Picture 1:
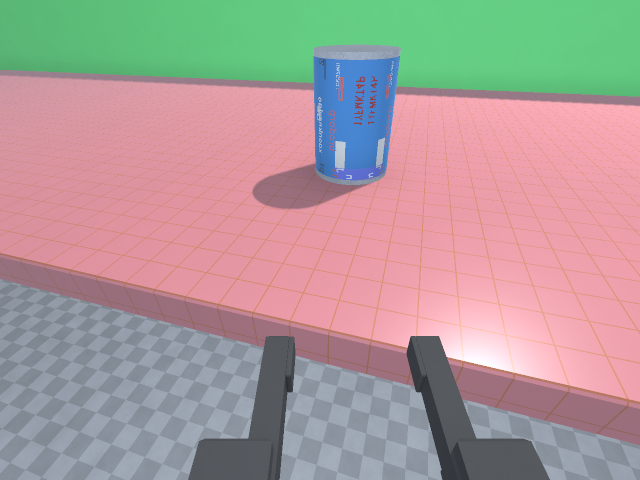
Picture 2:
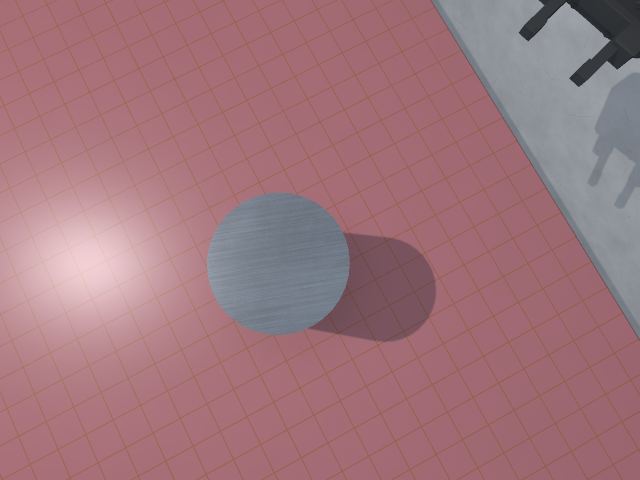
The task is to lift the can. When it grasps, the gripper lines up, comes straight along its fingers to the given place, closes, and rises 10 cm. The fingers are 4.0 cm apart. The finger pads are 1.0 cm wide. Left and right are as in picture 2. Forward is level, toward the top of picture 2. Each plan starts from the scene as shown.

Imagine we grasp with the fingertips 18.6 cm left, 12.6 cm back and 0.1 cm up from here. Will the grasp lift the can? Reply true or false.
false

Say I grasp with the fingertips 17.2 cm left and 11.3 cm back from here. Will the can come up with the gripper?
No
